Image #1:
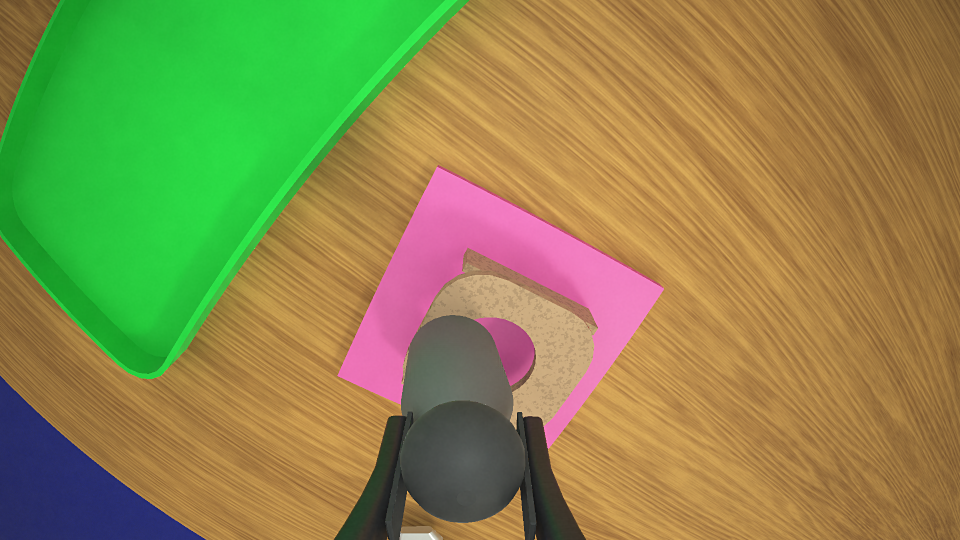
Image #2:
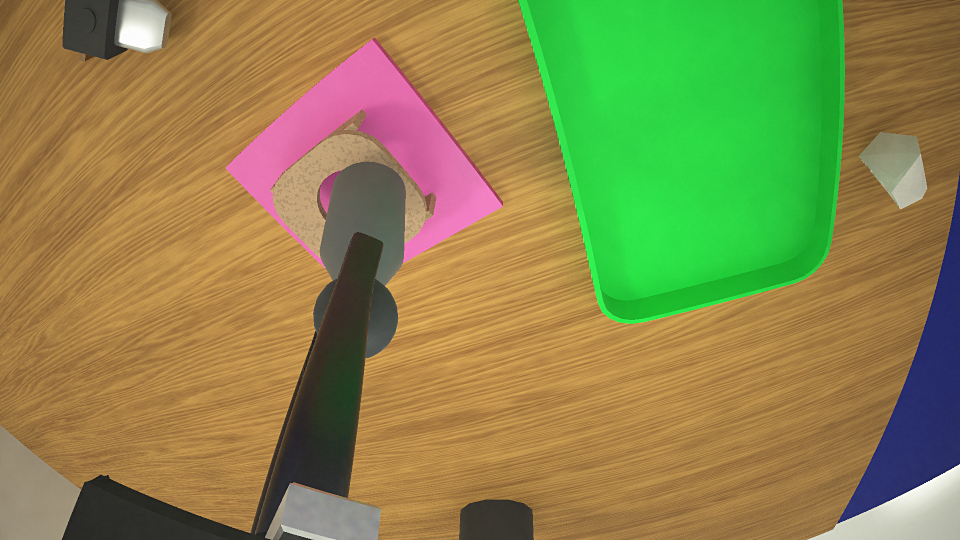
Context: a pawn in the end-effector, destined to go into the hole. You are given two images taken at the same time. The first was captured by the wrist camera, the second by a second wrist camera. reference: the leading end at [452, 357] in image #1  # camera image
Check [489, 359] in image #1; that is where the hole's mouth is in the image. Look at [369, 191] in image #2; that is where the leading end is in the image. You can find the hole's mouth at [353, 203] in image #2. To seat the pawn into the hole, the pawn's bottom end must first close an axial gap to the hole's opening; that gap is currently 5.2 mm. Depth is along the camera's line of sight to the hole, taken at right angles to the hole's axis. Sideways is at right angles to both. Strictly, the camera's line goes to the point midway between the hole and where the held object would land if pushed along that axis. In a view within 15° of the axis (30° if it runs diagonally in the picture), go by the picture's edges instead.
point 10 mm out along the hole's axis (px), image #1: [490, 376]
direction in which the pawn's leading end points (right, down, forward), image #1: [-0.08, -0.20, 0.98]
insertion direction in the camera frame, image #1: [0.00, -0.36, 0.93]
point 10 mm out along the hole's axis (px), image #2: [346, 217]
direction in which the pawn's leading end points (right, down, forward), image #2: [-0.09, -0.74, 0.67]
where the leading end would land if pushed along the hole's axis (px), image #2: [372, 184]
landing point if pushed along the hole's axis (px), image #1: [453, 349]
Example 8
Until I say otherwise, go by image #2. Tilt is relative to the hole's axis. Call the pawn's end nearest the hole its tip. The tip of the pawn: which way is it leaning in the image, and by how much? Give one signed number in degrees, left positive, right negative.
10°
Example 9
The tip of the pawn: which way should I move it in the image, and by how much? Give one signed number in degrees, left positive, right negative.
-10°
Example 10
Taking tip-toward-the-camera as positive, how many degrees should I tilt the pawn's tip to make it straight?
-5 degrees
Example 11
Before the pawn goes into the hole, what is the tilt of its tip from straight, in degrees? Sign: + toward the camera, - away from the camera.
+5°
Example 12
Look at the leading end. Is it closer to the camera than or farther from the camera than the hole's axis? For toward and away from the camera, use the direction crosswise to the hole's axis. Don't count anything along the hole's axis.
closer
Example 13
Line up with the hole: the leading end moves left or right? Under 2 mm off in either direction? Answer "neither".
left
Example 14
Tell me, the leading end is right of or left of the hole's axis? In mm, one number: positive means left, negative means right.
-3.7
